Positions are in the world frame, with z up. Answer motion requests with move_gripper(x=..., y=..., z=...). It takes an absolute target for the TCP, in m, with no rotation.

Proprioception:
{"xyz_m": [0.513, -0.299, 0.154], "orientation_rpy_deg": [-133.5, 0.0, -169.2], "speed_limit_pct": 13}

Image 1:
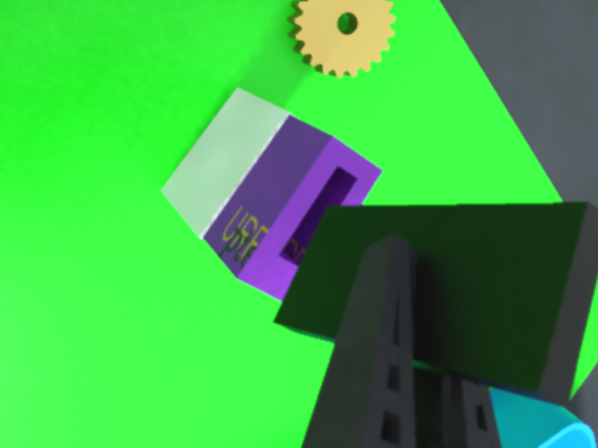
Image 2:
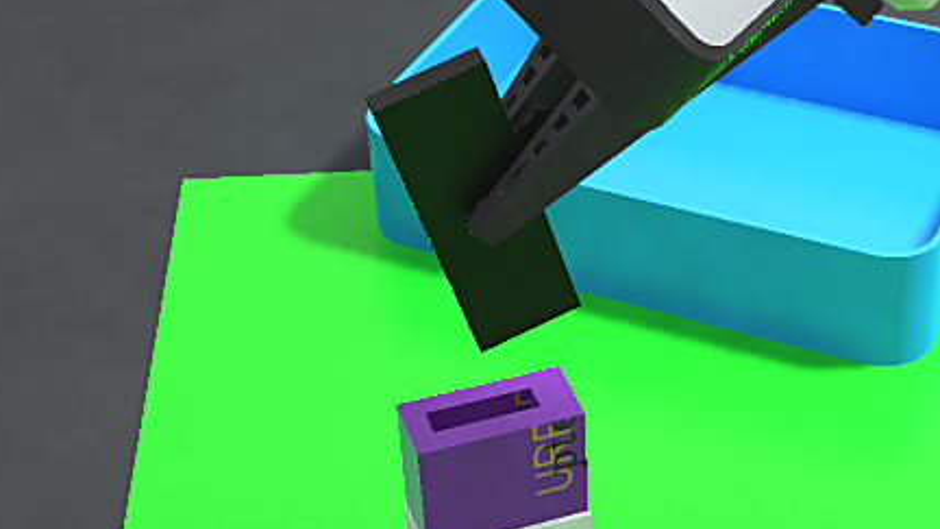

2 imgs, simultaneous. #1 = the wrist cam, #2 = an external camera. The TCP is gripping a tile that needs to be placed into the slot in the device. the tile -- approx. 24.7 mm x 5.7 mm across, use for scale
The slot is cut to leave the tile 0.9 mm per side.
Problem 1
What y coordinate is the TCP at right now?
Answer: -0.299 m
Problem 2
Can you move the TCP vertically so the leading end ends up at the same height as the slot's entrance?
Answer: move_gripper(x=0.513, y=-0.299, z=0.118)
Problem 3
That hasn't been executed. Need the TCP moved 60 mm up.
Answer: move_gripper(x=0.513, y=-0.299, z=0.214)
